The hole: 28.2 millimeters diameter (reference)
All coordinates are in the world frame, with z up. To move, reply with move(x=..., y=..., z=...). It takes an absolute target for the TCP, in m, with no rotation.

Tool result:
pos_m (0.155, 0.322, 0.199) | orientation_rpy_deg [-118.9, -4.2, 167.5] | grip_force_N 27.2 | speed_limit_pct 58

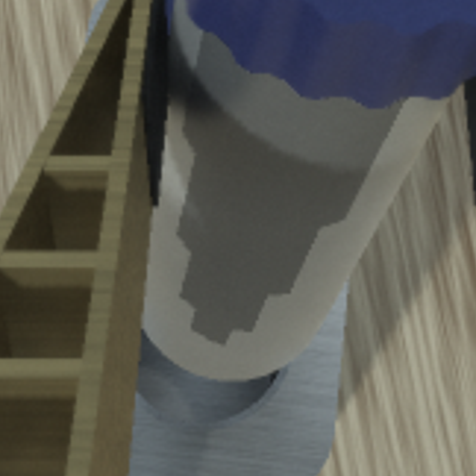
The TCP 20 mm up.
move(x=0.155, y=0.322, z=0.219)
